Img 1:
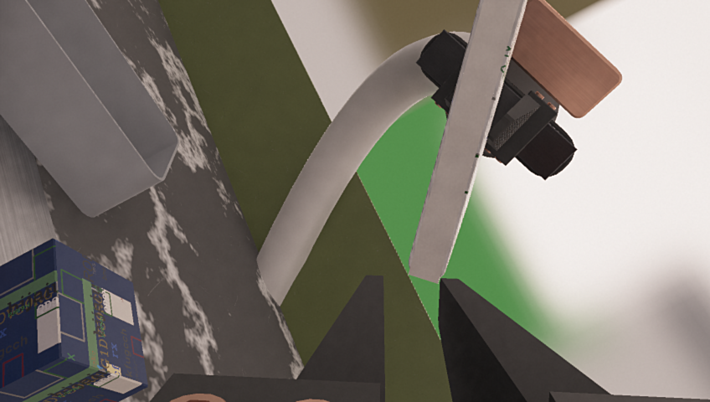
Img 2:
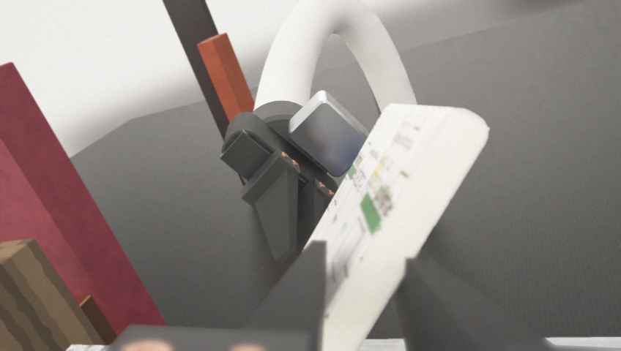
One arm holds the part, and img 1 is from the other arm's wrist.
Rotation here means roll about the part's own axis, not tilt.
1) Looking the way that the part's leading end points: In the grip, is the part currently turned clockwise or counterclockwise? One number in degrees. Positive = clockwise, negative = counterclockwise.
28
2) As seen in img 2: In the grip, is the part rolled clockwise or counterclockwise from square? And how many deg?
Clockwise, 28°
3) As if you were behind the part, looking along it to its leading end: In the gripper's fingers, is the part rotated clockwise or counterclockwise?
Clockwise
